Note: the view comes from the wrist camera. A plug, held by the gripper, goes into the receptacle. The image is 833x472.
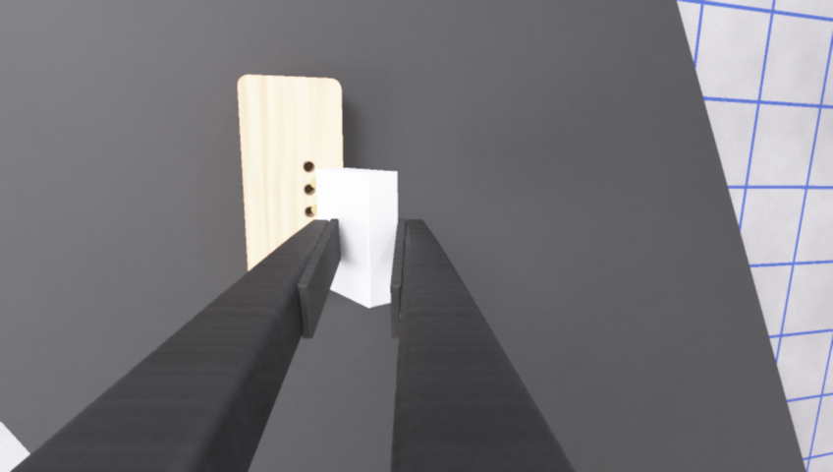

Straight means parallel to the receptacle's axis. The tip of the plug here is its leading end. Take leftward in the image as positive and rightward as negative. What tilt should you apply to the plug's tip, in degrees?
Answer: -22°

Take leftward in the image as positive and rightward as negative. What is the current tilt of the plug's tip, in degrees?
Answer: 22°

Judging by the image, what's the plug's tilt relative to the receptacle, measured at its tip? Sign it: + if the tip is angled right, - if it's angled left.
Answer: -22°

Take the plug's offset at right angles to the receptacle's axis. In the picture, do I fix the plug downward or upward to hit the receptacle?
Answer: Fix it upward in the picture.

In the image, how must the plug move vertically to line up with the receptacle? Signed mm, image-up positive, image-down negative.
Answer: +3.2 mm
